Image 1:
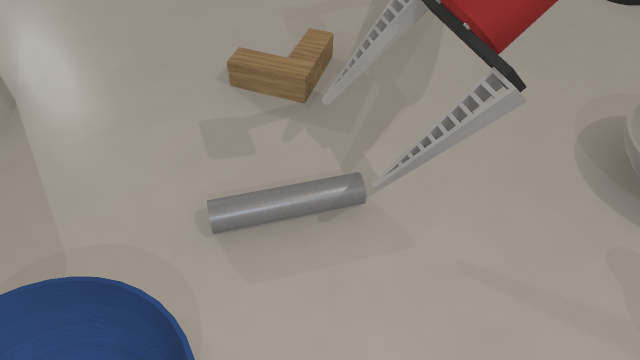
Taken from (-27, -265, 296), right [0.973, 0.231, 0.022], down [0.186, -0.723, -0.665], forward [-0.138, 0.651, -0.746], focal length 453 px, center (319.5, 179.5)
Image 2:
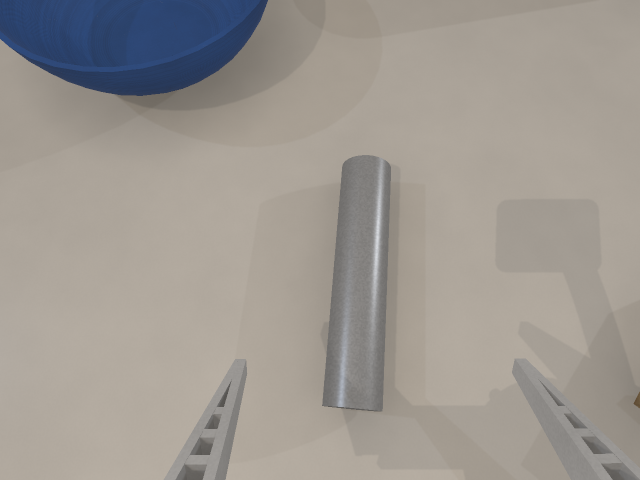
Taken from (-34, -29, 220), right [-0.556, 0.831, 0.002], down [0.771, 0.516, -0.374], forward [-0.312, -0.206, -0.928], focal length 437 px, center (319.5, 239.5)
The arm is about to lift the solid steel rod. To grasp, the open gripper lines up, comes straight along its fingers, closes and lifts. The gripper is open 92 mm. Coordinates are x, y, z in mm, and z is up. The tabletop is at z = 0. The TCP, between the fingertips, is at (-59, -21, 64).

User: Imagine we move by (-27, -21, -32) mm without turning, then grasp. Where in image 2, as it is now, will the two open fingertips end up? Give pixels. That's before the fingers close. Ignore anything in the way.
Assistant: (257, 294) and (465, 293)

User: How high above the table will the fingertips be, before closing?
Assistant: 32 mm

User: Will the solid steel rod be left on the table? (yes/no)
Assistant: yes

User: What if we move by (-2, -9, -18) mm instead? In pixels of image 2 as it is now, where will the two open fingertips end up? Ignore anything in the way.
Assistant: (237, 352) and (473, 352)

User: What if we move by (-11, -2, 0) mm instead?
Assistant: (260, 334) and (520, 334)

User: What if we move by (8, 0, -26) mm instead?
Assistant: (244, 389) and (478, 389)

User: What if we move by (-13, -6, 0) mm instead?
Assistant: (253, 325) and (511, 325)
